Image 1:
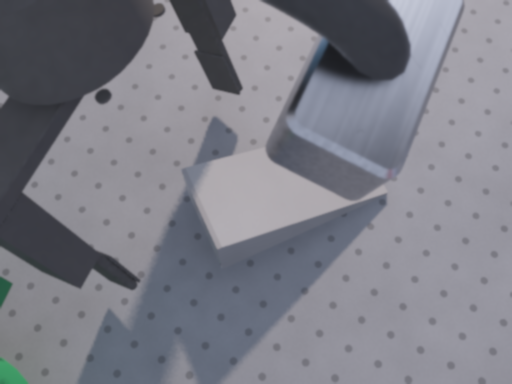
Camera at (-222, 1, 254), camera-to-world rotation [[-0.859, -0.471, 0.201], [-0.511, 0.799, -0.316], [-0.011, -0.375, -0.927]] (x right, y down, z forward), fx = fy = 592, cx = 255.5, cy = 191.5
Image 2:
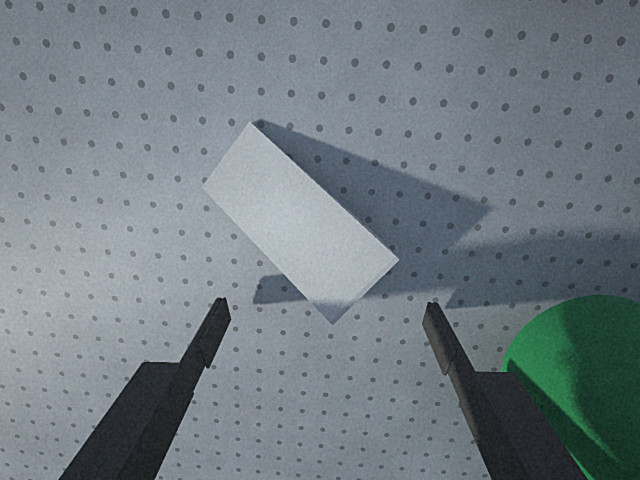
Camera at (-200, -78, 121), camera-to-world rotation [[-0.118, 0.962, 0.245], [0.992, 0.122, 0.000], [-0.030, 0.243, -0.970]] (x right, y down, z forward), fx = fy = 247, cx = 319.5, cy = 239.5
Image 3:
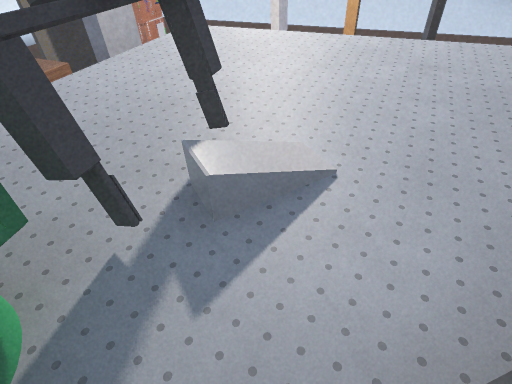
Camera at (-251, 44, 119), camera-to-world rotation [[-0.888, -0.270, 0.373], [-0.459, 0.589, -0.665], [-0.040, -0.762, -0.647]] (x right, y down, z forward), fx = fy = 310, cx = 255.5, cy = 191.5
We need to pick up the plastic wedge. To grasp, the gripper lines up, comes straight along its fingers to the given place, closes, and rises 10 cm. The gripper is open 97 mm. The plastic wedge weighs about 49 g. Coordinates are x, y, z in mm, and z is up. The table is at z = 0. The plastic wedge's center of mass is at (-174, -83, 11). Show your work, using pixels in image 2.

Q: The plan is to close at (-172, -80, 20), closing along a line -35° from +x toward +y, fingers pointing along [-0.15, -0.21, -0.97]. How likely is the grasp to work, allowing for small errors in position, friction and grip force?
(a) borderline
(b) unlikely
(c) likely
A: Open fingertips: (246, 319) and (399, 154)
Their height above the table: 20 mm
Way in: clear.
The fingers overlap it by 8 mm from their tips.
Width at the pads: 37 mm
Once gripped, the pads press on it head-on.
Weight: about 49 g
Center of mass: (310, 233)
The pads can hold that.
Answer: c
